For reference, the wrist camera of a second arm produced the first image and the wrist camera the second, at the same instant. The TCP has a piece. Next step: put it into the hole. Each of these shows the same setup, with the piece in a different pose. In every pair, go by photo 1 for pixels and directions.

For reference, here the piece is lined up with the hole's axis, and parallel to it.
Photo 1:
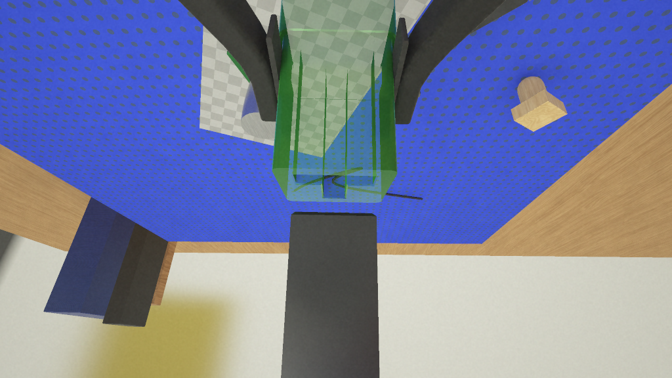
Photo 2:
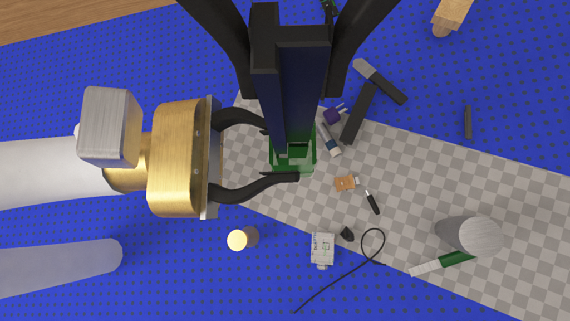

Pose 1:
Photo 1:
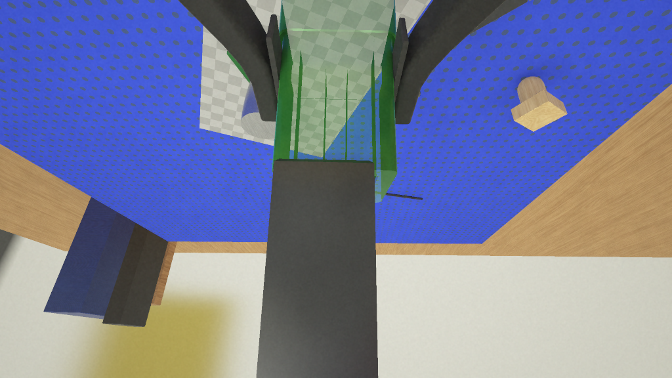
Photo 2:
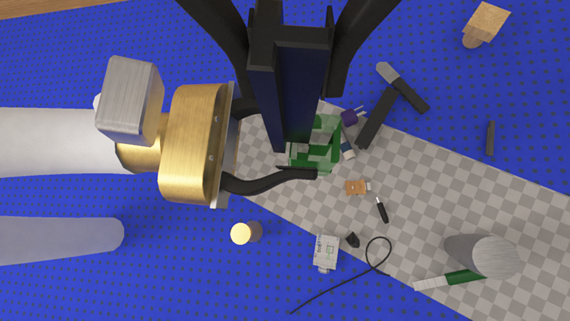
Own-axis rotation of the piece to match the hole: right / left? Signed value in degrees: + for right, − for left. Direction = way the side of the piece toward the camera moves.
0

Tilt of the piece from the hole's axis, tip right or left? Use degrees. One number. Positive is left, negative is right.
0

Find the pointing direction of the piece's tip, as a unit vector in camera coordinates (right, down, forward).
[0.02, -0.96, 0.29]
